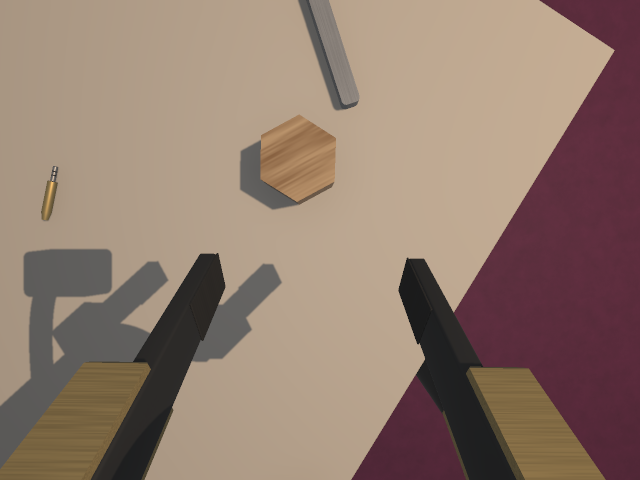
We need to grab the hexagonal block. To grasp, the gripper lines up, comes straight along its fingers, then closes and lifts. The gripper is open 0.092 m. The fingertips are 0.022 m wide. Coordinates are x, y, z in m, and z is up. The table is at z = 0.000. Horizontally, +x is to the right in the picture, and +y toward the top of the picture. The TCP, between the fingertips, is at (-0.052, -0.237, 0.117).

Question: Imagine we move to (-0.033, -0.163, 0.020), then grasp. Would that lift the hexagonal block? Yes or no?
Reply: No

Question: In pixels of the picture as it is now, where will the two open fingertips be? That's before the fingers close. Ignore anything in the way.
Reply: (282, 164) and (389, 167)

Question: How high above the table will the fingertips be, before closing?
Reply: 0.020 m
